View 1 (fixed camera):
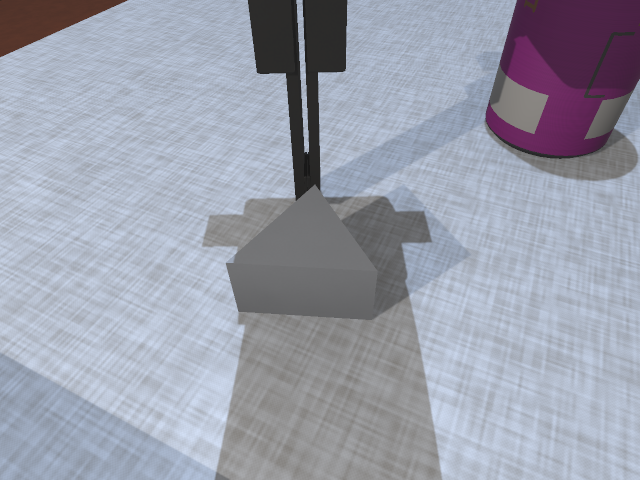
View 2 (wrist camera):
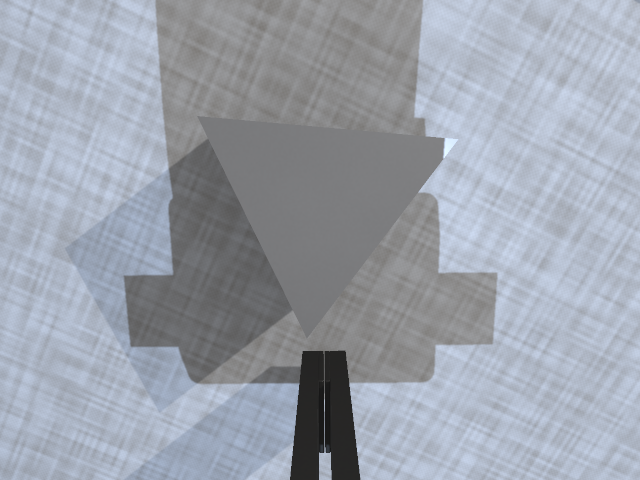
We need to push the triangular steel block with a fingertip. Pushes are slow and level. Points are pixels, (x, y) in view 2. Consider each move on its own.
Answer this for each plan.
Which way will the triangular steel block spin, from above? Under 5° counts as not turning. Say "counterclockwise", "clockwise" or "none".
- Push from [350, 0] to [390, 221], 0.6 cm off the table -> clockwise
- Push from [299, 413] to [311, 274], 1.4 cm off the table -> none
